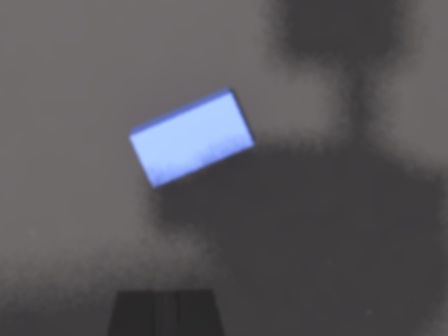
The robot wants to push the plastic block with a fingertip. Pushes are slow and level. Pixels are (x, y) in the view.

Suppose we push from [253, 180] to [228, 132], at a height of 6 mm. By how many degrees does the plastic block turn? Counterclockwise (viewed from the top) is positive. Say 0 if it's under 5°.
33
